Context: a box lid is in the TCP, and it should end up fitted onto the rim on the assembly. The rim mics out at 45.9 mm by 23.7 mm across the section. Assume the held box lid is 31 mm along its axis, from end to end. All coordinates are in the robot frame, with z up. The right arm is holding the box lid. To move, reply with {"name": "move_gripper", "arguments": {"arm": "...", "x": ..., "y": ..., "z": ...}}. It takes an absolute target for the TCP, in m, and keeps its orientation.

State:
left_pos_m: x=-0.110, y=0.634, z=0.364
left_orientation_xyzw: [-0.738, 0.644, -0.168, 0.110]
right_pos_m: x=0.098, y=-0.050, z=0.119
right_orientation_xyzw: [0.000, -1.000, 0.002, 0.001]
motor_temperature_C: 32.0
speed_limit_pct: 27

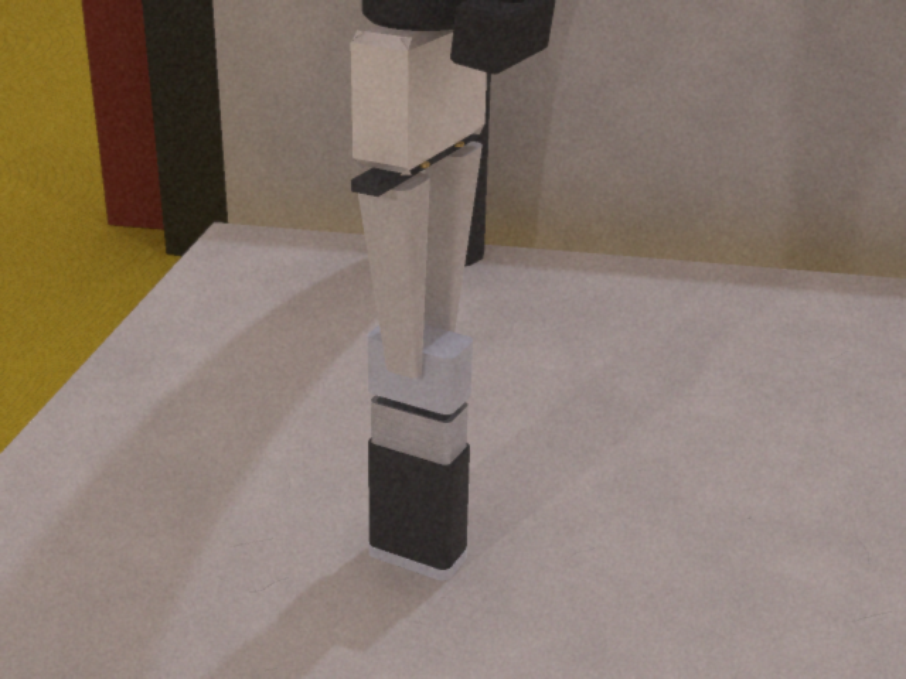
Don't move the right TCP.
{"name": "move_gripper", "arguments": {"arm": "right", "x": 0.098, "y": -0.050, "z": 0.119}}
